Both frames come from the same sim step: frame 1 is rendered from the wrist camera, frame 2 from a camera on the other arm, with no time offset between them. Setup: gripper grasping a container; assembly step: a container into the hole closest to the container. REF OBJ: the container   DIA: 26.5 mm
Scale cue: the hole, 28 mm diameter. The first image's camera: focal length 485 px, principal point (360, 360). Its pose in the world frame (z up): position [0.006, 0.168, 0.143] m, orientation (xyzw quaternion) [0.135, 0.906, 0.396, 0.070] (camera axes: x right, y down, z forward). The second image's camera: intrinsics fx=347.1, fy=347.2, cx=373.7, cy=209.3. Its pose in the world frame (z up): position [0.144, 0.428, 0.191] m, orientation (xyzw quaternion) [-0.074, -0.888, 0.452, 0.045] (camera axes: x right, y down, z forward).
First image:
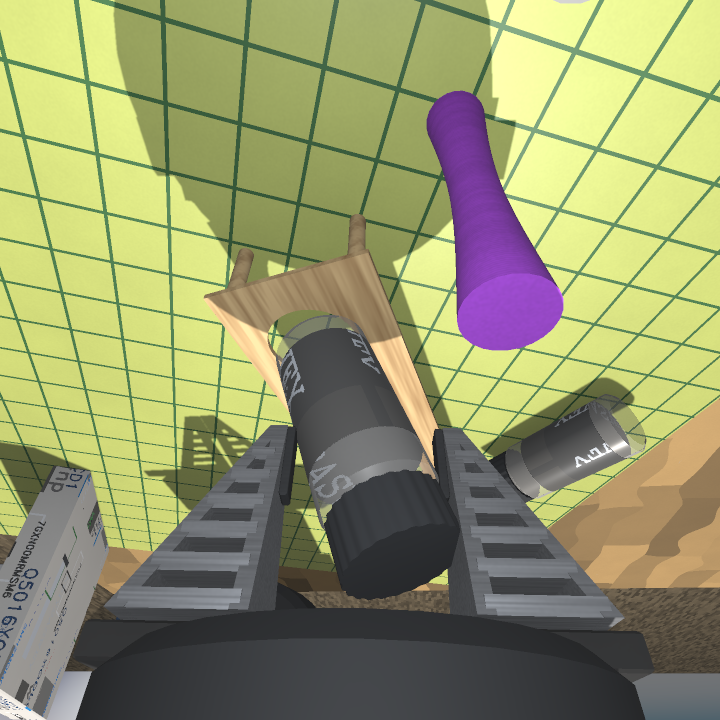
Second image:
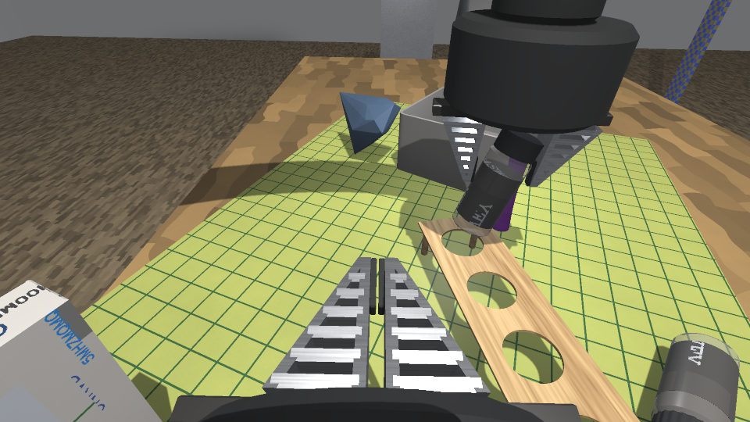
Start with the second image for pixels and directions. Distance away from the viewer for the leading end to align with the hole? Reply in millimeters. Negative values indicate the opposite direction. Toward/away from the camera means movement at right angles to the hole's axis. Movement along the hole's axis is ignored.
-7
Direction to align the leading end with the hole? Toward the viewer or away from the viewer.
Toward
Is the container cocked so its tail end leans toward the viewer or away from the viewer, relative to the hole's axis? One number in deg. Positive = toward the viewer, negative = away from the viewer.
-11.0
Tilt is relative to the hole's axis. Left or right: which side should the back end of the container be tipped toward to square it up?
Left
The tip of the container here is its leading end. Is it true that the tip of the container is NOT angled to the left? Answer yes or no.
no
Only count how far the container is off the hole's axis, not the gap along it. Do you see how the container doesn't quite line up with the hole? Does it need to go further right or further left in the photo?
It needs to go further left.
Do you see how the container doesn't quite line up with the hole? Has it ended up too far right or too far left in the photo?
It's ended up too far right.
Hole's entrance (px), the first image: (312, 343)
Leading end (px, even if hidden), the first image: (320, 349)
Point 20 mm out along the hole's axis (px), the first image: (306, 393)
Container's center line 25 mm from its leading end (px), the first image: (344, 409)
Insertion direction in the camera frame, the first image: [0.02, -0.74, 0.68]
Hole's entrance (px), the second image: (462, 241)
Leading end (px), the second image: (469, 226)
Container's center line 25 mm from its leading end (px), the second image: (487, 195)
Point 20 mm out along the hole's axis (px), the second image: (467, 218)
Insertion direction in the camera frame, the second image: [-0.01, 0.81, 0.59]
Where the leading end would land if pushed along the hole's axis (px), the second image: (466, 236)
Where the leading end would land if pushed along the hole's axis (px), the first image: (322, 328)
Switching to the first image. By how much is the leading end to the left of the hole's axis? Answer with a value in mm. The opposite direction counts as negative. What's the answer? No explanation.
-3
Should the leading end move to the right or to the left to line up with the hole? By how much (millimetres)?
3 mm left
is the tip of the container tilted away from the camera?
yes
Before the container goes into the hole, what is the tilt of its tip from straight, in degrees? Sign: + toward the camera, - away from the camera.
-9.8°
